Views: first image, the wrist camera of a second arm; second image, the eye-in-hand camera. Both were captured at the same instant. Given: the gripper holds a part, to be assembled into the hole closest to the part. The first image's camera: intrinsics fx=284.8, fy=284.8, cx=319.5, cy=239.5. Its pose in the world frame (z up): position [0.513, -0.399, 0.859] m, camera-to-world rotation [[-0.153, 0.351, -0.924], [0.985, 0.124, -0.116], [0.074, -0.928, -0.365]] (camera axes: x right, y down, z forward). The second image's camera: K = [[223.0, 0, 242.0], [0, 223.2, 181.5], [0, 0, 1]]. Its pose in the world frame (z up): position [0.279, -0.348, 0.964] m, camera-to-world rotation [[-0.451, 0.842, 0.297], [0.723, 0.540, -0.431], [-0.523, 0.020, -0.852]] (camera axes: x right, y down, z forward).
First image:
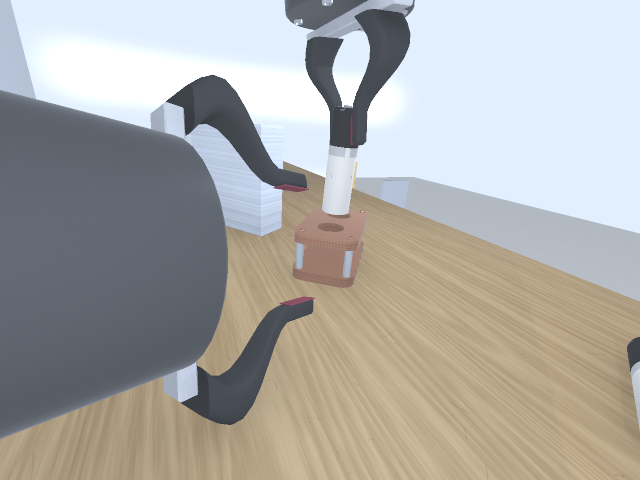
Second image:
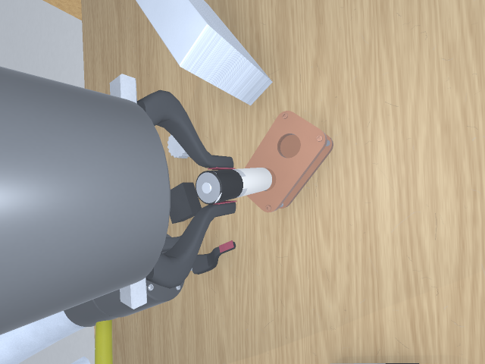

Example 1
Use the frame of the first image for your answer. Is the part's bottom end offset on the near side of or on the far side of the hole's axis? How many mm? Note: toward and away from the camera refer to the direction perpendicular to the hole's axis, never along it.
1 mm to the far side
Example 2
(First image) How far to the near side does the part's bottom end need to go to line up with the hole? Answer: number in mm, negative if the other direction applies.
1
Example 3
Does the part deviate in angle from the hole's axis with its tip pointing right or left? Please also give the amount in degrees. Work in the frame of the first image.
1.9 degrees left
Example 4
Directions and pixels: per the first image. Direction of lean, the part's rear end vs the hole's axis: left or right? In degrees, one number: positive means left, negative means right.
-1.9
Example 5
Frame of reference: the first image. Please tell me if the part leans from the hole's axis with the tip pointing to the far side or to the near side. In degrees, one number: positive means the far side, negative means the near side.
3.0
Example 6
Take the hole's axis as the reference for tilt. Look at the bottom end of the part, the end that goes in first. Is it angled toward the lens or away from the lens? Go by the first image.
away
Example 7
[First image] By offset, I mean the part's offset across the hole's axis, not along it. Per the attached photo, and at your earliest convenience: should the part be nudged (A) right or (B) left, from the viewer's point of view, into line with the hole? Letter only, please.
B
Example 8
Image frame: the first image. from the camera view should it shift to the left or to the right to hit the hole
to the left
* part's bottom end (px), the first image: [335, 210]
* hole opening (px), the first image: [330, 227]
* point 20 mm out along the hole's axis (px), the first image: [333, 199]
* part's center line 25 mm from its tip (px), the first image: [339, 174]
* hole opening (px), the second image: [265, 179]
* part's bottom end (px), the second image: [261, 179]
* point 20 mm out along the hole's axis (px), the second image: [253, 179]
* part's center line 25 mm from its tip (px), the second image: [245, 181]
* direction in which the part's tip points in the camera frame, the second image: [0.52, -0.08, 0.85]
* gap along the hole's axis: 12 mm
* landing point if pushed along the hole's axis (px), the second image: [267, 179]
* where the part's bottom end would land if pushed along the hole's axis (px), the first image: [333, 226]
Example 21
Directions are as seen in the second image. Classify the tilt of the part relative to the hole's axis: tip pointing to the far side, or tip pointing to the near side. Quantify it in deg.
0.3 degrees to the far side
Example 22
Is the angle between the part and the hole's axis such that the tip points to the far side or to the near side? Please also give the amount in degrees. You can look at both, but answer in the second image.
0.3 degrees to the far side
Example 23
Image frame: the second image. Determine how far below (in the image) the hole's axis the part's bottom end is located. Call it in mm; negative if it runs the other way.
0
